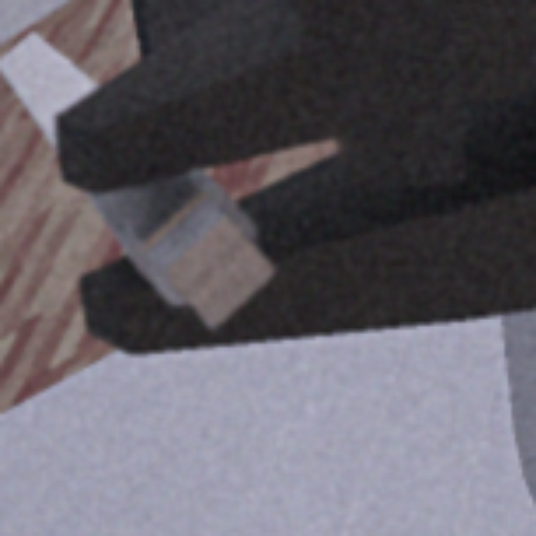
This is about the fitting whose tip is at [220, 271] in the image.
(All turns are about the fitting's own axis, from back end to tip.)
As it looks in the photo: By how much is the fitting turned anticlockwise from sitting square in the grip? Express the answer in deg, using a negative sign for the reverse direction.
31

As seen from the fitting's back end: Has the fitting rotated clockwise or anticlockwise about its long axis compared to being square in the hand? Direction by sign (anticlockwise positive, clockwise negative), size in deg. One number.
-31
